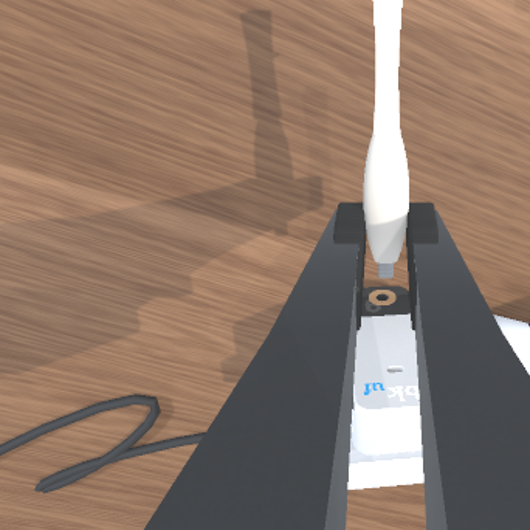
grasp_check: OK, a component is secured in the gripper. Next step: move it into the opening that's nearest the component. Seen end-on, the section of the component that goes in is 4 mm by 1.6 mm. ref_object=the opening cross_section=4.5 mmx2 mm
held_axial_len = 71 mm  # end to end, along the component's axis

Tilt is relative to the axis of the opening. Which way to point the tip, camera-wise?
Toward the camera.

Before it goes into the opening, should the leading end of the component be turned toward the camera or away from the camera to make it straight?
toward

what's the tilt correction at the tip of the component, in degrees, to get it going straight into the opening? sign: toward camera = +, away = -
+1.8°

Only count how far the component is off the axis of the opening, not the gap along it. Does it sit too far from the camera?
Yes.

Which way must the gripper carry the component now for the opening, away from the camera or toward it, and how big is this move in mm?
Toward the camera, 2.2 mm.

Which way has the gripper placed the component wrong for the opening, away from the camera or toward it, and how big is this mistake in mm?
Away from the camera, 2.2 mm.

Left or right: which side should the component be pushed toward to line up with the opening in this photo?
right

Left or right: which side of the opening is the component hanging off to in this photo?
left

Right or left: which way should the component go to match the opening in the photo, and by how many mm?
Right, 2.7 mm
